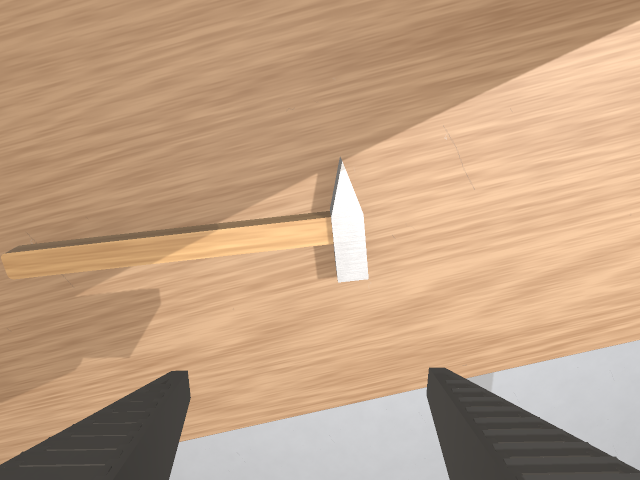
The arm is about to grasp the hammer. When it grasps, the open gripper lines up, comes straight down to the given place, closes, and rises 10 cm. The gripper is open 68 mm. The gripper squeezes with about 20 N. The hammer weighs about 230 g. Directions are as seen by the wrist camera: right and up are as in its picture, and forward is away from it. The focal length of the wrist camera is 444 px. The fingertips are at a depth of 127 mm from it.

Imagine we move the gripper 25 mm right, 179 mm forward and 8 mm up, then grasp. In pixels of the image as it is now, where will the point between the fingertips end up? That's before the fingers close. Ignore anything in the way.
(352, 288)

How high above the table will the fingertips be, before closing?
8 mm

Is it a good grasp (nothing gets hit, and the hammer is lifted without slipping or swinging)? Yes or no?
No

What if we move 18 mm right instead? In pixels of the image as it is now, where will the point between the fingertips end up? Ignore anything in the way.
(372, 382)

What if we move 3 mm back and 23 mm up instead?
(309, 303)
